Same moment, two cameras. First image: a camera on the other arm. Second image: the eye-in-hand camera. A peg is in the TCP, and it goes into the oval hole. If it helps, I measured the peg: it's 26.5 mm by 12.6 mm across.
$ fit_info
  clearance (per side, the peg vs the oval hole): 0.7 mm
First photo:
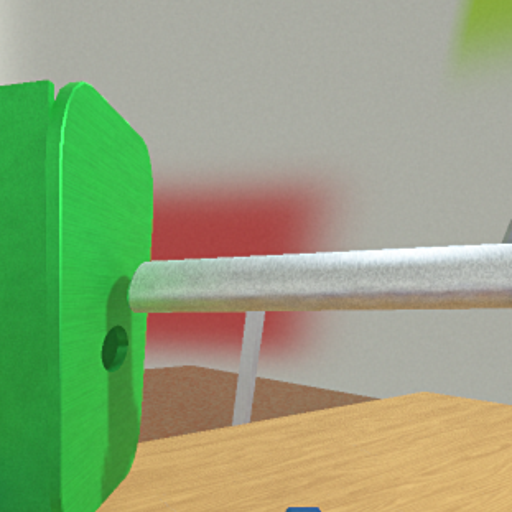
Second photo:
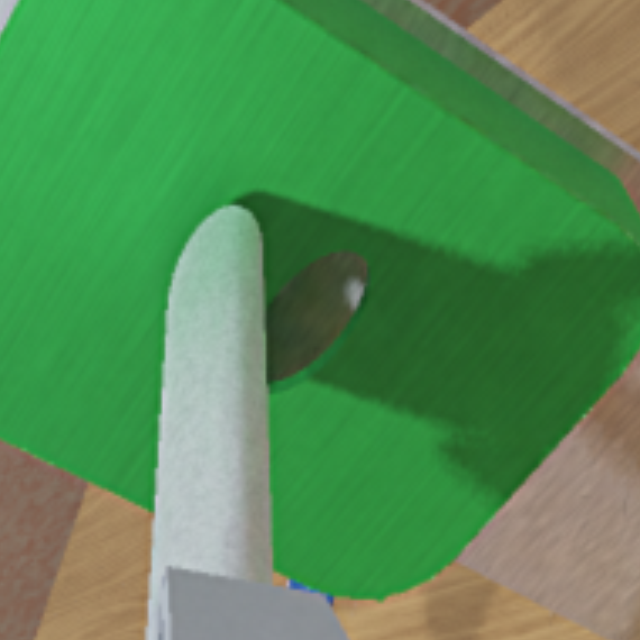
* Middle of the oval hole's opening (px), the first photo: (115, 348)
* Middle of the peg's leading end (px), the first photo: (139, 286)
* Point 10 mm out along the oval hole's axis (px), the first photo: (147, 350)
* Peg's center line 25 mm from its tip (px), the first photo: (226, 284)
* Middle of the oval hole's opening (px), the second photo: (306, 324)
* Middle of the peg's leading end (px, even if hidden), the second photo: (214, 284)
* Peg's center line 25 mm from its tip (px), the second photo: (212, 374)
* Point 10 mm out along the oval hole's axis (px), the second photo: (312, 357)
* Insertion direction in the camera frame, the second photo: [-0.07, -0.67, 0.74]
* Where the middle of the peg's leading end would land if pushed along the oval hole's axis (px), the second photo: (212, 264)
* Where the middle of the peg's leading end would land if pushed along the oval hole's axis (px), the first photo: (119, 286)

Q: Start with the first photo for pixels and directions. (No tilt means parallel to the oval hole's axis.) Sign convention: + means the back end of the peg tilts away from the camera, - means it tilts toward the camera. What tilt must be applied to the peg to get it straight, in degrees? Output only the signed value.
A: +2.4

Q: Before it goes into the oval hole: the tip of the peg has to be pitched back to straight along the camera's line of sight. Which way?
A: Toward the lens

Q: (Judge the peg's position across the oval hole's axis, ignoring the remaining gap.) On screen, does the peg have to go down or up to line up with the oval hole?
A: Down

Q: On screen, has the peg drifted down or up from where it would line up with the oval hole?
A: Up

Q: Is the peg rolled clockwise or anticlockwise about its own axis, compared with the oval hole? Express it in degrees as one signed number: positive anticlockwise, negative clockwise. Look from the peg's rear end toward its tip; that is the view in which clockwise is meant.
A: 16.3

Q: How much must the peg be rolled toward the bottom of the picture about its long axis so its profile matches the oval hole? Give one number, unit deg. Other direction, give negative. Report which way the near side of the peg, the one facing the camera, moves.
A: -16.3

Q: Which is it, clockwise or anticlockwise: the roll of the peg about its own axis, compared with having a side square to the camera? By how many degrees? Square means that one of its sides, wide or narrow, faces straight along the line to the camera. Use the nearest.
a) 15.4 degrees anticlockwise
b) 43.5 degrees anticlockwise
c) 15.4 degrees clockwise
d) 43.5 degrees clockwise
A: a

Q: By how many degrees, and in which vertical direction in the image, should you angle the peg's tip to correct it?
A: 2.1° up

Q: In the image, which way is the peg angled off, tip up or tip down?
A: Tip down
